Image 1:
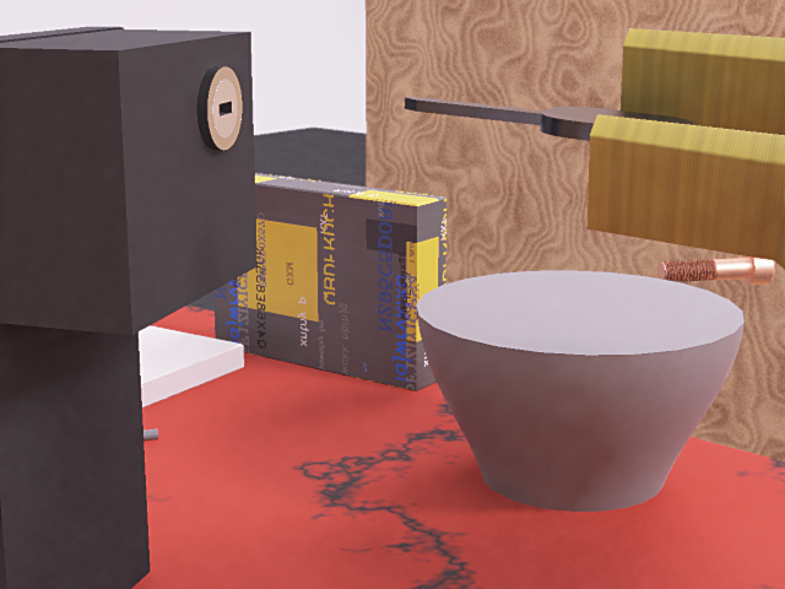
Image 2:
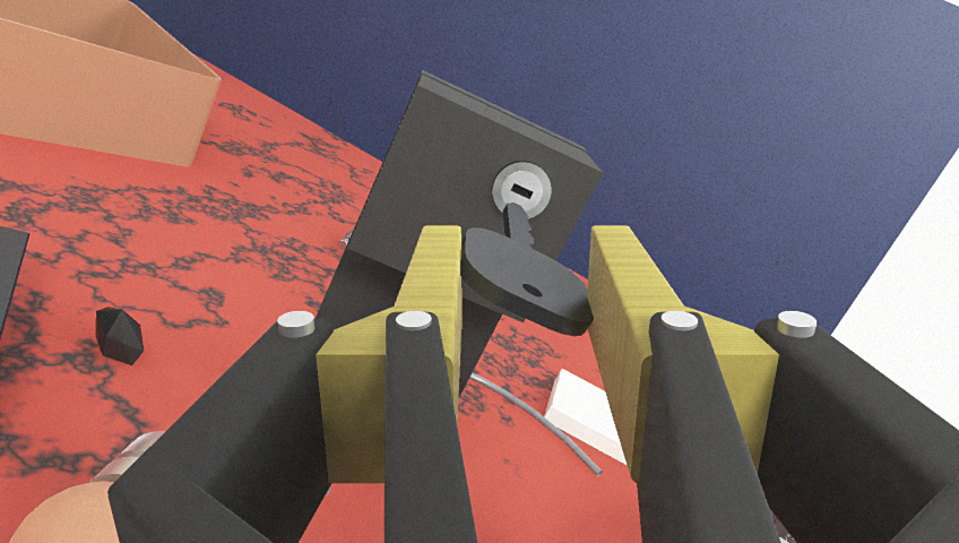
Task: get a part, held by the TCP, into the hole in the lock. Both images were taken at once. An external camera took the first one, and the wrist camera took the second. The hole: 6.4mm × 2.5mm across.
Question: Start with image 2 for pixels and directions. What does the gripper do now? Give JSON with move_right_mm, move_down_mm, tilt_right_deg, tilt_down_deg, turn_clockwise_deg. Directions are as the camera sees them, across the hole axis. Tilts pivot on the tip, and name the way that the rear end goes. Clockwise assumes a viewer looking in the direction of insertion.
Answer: {"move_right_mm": 5.2, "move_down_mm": 6.1, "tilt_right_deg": 2, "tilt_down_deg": -4, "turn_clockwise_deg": -1}
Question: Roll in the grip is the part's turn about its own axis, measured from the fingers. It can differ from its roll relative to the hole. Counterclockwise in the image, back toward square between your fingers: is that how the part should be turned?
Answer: Yes
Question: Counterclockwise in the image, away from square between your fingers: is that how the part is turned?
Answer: No
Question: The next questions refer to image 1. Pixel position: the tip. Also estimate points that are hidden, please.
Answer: (406, 102)
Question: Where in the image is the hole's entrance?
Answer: (225, 108)
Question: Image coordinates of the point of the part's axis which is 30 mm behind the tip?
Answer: (559, 119)
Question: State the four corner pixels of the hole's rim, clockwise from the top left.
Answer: (218, 104), (231, 100), (231, 112), (219, 116)
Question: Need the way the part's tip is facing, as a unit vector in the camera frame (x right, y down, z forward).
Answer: [-0.95, -0.15, 0.28]
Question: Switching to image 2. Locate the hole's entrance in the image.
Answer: (522, 191)
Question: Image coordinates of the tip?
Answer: (515, 208)
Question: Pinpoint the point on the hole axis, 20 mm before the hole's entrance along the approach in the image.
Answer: (528, 209)
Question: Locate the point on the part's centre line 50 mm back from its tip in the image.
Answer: (528, 301)
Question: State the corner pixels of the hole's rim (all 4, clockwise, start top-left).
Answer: (514, 182), (533, 191), (529, 199), (510, 190)
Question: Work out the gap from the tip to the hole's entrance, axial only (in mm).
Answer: 41.3 mm
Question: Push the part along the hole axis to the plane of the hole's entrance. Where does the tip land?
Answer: (504, 170)
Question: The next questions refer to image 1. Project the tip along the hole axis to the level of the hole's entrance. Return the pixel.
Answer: (209, 95)
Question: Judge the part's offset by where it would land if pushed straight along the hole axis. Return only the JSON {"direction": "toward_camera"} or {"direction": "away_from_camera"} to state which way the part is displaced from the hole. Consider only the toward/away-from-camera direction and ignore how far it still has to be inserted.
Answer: {"direction": "toward_camera"}
